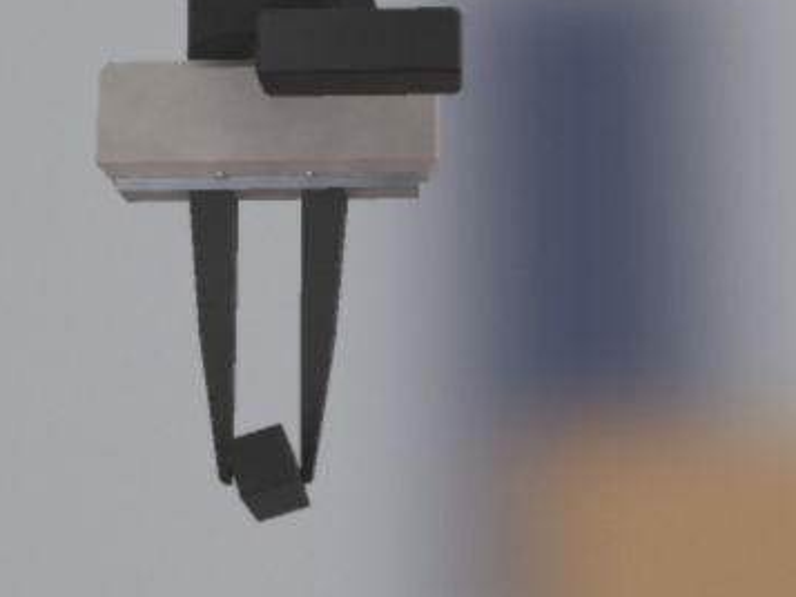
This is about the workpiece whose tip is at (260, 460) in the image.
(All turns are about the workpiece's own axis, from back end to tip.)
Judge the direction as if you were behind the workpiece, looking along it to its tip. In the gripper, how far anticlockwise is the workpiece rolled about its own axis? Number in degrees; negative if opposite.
-18
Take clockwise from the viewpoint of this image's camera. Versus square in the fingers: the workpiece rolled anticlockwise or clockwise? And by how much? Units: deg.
18° anticlockwise
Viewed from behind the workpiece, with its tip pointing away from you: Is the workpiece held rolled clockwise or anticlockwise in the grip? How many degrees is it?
18° clockwise
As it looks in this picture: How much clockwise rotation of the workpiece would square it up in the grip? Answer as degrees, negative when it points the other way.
18
